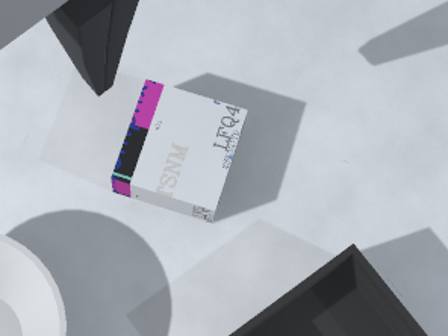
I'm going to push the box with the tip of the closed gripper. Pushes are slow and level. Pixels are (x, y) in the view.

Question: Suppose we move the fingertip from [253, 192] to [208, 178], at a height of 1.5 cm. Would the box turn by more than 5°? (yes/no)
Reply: yes
